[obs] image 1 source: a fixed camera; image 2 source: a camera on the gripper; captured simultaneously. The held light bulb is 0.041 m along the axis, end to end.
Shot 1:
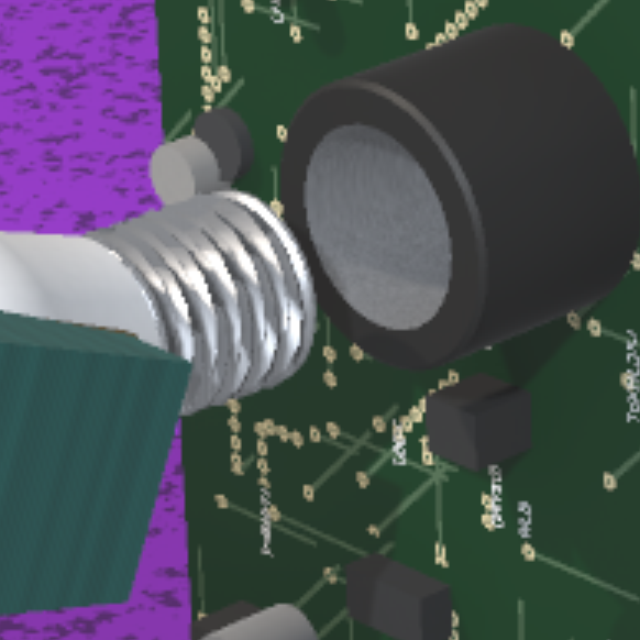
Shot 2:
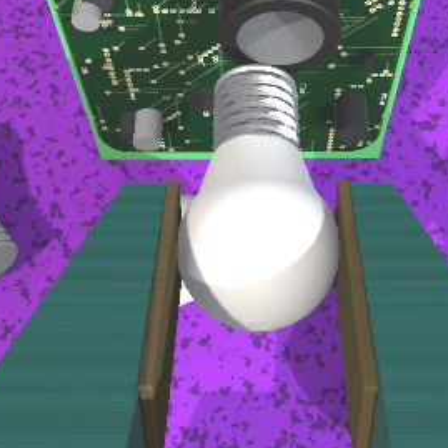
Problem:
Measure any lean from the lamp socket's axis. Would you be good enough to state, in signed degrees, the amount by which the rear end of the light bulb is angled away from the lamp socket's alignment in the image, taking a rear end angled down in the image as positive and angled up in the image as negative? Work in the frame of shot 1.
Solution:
-2°
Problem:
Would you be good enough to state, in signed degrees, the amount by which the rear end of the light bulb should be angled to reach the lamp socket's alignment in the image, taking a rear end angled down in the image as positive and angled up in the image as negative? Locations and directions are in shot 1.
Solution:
+2°
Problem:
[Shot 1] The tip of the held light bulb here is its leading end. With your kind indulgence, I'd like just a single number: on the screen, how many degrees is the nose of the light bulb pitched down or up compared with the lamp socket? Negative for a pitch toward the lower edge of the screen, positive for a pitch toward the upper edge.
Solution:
-2°
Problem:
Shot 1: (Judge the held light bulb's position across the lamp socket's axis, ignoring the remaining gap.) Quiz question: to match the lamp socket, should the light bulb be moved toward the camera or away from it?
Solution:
Toward it
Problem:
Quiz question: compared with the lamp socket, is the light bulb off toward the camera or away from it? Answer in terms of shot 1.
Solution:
Away from it
